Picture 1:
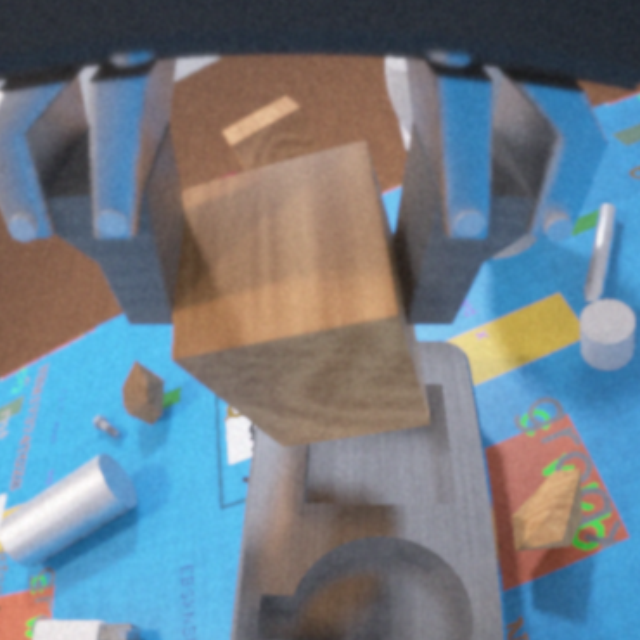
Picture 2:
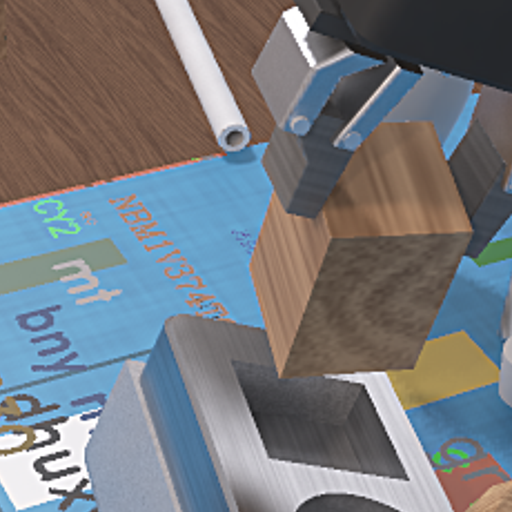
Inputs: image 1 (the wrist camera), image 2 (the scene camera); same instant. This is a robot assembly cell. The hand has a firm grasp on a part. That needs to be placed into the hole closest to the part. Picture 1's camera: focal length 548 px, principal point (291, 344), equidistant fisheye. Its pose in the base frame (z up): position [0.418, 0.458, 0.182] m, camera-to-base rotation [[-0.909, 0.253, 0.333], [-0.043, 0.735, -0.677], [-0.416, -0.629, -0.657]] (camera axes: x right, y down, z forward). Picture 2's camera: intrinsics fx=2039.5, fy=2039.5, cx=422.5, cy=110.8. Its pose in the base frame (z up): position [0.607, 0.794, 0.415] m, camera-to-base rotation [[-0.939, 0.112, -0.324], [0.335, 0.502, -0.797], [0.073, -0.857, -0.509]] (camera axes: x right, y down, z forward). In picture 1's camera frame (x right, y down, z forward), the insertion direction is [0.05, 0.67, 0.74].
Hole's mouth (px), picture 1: (379, 439)
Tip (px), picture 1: (348, 367)
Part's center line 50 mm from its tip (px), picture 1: (289, 267)
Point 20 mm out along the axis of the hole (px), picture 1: (384, 402)
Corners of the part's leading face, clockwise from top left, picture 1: (277, 318), (408, 291), (430, 424), (283, 447)
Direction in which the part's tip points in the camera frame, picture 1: [0.31, 0.41, 0.86]
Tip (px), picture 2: (330, 317)
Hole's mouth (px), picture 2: (318, 419)
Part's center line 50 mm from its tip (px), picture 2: (374, 200)
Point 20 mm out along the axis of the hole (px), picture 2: (347, 364)
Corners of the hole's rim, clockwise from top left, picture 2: (229, 359), (364, 383), (410, 481), (268, 458)
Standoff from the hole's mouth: 32 mm
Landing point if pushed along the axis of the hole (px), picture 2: (284, 409)
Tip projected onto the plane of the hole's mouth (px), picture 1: (345, 433)

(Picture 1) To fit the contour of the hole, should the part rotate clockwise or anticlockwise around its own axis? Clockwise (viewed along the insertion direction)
Clockwise

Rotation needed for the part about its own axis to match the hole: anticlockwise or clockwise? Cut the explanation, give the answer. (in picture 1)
Clockwise

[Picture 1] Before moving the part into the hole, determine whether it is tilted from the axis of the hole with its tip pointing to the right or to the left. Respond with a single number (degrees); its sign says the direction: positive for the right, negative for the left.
13

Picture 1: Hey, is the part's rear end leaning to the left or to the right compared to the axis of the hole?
Left

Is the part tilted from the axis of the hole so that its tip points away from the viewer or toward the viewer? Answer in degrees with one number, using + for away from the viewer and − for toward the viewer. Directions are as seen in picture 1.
18

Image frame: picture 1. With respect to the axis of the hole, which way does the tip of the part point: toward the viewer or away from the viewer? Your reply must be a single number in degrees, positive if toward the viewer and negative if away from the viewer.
-18

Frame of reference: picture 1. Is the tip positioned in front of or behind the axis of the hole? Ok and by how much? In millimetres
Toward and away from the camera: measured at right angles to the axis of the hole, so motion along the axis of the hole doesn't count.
Behind, 1 mm
